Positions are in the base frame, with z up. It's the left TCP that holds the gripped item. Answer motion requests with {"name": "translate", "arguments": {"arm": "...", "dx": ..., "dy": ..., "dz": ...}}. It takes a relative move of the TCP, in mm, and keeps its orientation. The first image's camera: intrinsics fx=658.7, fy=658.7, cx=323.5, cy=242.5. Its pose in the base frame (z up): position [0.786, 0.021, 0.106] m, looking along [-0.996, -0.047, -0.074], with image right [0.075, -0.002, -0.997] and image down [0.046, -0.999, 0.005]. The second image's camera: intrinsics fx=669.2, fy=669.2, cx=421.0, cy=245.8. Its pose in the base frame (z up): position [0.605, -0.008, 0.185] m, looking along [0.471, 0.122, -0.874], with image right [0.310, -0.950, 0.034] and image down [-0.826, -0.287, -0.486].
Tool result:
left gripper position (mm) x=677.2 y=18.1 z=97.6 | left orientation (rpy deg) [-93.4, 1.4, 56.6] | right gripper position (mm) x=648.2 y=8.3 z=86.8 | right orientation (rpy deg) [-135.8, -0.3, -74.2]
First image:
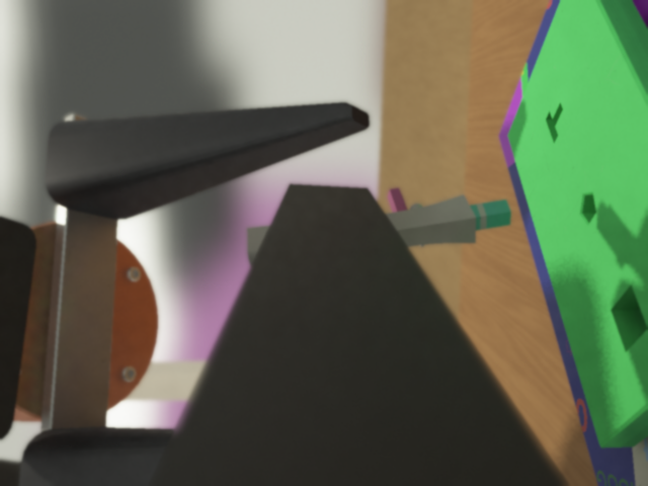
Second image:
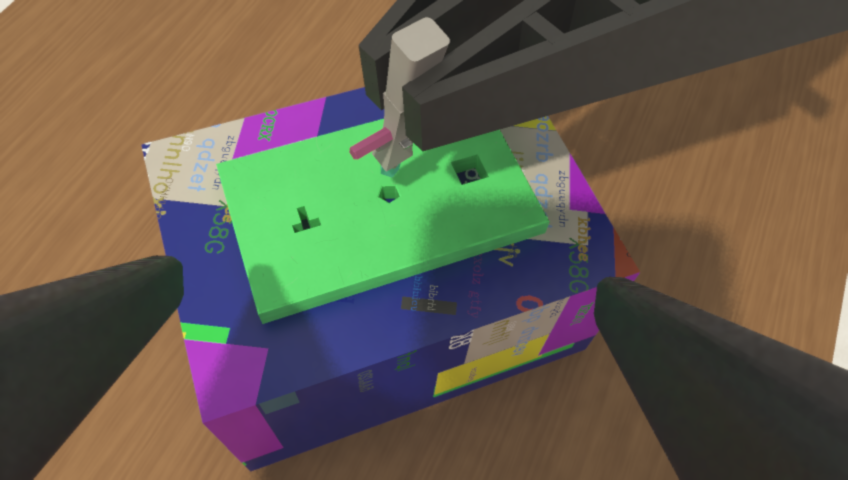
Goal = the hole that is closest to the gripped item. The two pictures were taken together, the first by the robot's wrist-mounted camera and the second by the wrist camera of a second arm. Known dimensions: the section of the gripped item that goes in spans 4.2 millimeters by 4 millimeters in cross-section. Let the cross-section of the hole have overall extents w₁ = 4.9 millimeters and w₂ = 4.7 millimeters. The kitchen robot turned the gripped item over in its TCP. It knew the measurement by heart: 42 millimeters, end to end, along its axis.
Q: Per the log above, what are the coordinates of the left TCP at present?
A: x=677.2 y=18.1 z=97.6
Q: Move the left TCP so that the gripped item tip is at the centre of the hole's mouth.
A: {"name": "translate", "arguments": {"arm": "left", "dx": 2.0, "dy": 0.7, "dz": -12.3}}
